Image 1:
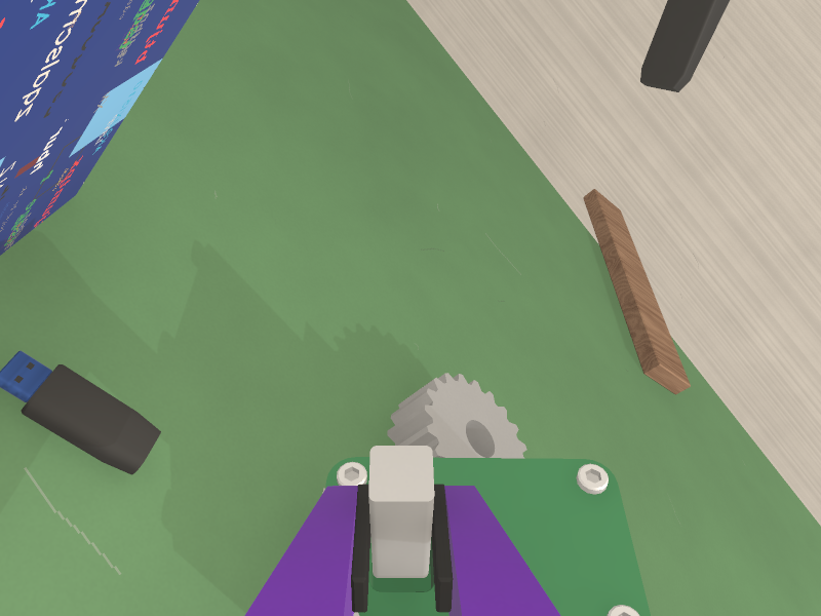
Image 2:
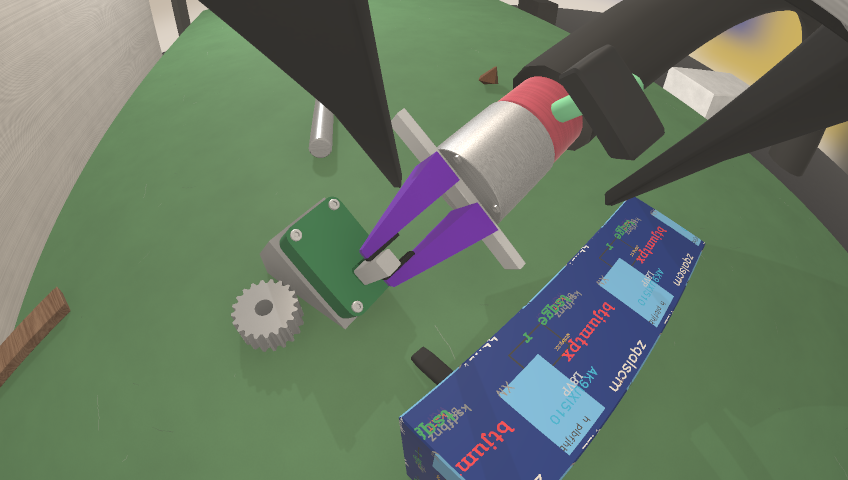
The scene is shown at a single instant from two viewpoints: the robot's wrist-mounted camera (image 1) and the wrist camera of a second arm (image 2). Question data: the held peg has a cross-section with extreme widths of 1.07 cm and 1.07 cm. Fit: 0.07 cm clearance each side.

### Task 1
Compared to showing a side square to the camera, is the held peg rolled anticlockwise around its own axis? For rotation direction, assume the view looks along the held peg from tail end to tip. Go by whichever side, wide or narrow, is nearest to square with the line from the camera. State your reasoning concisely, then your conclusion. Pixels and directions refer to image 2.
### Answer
Across its tip, its midline runs from [359, 265] to [371, 279]
Square to the camera, that would run from [361, 264] to [369, 281]
So it's rolled about 19° anticlockwise
Answer: Yes

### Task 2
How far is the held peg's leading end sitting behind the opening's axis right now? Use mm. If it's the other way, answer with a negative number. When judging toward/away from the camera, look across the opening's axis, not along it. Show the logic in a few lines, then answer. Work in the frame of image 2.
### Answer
Image 2: tip at [365, 272], opening at [364, 271]
Image 1: tip at [400, 551], opening at [402, 559]
Let g be the gap along the axis, d the offset away from image 2's camera, and s the offset downward in image 2
s ≈ 0.6 mm
In image 2 it looks 0.1 mm out along the axis: 0.46 g + 0.89 d = 0.1
In image 1 it looks 1.6 mm out along the axis: 0.43 g - 0.86 d + 0.28 s = 1.6
Solving: g = 1.7 mm, d = -0.8 mm
Answer: -0.8

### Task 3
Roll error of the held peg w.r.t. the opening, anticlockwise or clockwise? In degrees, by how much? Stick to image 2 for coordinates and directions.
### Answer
Anticlockwise, 1°

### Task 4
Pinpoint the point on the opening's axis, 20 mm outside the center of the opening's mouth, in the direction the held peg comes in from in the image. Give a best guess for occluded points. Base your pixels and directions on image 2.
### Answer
[380, 264]

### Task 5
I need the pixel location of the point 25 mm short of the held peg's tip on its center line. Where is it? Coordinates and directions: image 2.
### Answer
[385, 263]

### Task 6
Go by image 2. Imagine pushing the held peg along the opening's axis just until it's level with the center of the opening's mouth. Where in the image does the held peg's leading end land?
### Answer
[364, 273]

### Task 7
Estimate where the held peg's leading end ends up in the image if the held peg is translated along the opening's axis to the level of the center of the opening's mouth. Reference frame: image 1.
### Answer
[400, 555]
